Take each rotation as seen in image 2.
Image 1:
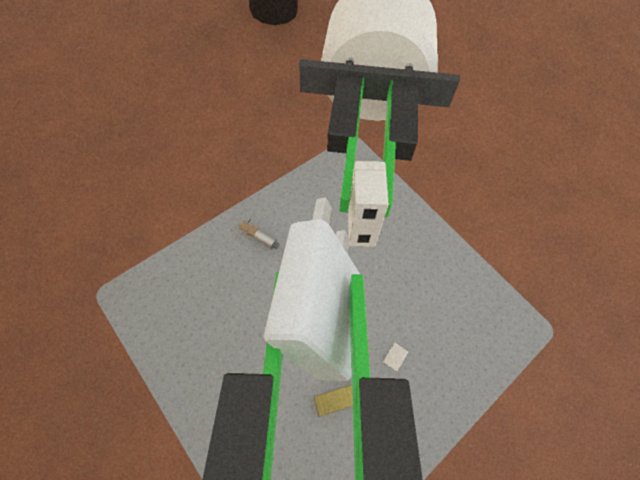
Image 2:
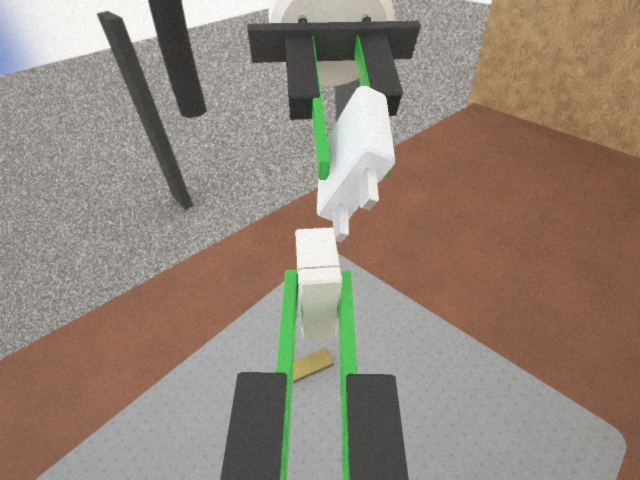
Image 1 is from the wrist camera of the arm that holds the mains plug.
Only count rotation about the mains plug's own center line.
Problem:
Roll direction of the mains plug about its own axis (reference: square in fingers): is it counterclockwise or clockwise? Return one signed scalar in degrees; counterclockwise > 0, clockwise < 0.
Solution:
-24
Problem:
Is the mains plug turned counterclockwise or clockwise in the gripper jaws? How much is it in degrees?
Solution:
24° clockwise
